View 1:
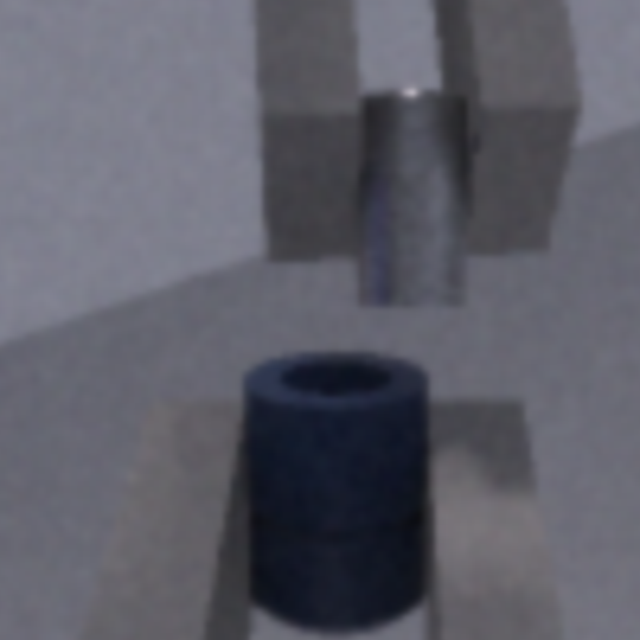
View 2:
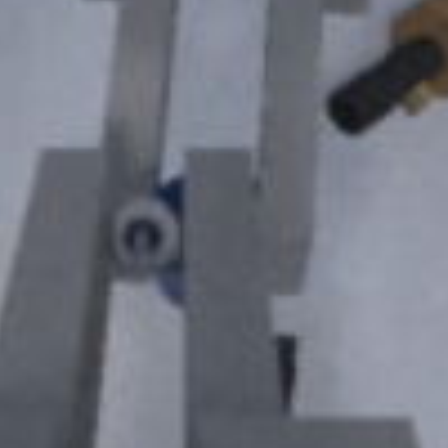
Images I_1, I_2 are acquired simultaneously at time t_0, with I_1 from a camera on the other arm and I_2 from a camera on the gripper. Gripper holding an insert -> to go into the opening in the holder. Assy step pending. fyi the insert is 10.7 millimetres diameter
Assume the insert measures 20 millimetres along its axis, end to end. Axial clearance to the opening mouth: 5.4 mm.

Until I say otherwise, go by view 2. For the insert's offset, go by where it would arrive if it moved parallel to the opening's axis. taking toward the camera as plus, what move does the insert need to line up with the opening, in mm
-5.0 mm
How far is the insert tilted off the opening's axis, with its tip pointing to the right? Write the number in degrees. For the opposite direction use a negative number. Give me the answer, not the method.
2
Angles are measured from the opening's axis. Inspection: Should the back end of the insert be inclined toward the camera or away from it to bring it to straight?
The back end should be inclined 16° away from the camera.
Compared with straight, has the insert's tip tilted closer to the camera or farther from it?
Farther from the camera.
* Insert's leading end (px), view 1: (411, 307)
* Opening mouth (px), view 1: (336, 377)
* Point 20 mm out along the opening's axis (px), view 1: (333, 169)
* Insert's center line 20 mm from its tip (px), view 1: (411, 99)
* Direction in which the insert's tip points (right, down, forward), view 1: [0.00, 0.99, 0.11]
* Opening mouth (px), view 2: (201, 222)
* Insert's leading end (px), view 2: (151, 243)
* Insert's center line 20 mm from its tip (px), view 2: (143, 236)
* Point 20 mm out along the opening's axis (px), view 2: (202, 174)
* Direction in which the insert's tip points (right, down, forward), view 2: [0.07, 0.07, 1.00]
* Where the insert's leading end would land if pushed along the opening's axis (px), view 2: (152, 254)
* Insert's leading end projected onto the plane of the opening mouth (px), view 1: (410, 359)
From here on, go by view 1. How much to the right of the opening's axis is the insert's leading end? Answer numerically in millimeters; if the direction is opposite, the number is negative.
7.3
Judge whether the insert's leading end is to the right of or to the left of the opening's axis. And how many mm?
Right, 7.3 mm
